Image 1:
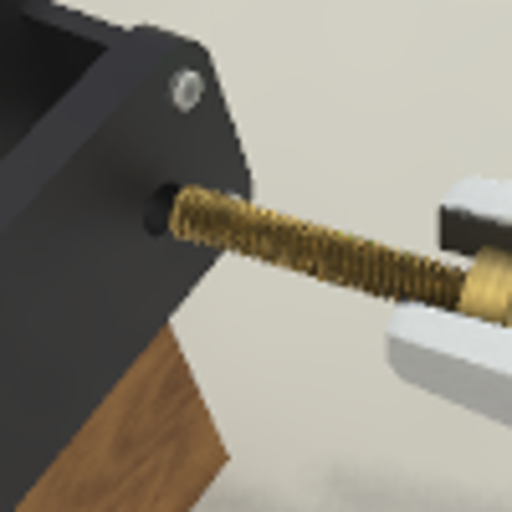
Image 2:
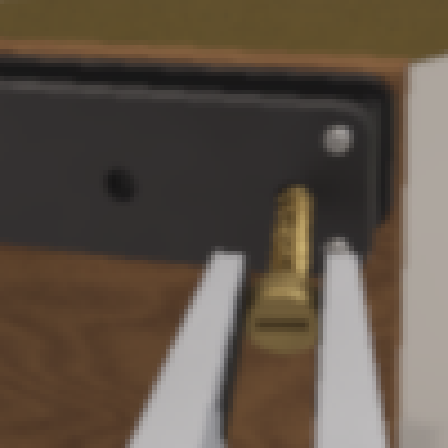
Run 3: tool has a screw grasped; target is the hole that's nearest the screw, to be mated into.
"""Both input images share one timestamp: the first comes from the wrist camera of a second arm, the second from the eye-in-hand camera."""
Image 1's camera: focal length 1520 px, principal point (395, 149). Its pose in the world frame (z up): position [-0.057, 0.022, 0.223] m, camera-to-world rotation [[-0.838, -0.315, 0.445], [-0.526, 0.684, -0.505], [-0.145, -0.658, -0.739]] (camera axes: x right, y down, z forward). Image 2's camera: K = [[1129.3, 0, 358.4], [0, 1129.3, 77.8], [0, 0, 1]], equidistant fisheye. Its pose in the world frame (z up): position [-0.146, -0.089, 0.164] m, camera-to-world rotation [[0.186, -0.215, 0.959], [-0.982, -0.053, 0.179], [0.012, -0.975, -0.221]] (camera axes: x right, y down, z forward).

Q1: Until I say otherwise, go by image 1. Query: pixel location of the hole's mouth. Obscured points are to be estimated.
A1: (163, 209)

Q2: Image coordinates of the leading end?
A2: (181, 209)

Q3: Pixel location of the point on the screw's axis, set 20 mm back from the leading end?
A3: (351, 261)

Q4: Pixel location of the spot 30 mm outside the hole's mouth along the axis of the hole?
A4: (393, 308)

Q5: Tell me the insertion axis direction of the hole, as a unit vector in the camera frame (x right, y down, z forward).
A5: [-0.84, -0.32, 0.45]

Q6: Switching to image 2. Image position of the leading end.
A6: (296, 203)

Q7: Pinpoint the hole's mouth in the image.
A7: (293, 199)

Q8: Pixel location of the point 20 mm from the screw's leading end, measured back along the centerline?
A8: (289, 260)

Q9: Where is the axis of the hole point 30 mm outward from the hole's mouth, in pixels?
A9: (245, 262)

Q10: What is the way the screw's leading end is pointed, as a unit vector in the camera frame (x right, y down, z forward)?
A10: [0.00, -0.35, 0.94]

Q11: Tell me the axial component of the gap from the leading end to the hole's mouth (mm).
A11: 1.8 mm

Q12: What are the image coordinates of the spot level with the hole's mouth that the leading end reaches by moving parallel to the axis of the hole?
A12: (298, 200)

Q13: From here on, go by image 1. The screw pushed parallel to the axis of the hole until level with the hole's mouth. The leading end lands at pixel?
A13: (168, 204)

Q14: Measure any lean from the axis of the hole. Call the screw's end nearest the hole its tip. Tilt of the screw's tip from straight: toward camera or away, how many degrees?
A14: Toward, 12°

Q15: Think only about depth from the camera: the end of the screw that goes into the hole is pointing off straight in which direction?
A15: Toward the camera
